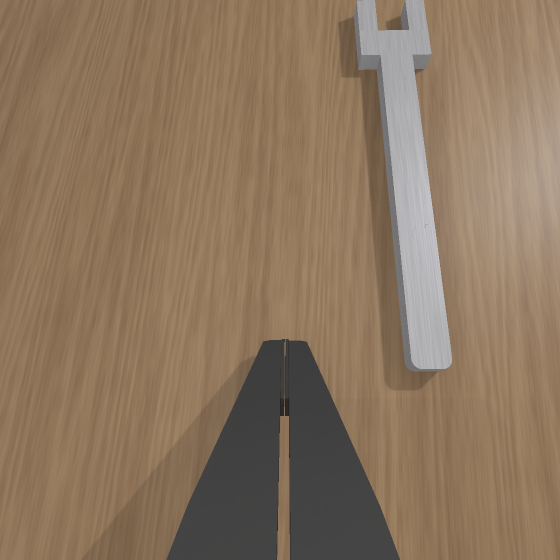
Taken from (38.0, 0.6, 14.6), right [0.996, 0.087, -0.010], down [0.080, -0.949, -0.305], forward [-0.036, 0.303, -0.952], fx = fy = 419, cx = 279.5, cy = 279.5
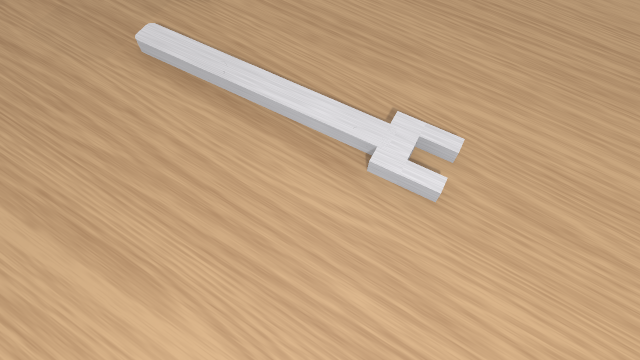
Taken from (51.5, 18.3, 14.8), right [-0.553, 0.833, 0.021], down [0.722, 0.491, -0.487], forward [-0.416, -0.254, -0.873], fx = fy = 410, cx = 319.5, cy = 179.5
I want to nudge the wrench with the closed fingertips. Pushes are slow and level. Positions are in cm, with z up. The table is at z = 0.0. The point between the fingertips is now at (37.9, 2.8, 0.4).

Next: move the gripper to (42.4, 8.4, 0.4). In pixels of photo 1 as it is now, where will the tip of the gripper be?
(418, 206)

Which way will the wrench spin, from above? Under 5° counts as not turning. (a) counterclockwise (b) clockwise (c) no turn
a
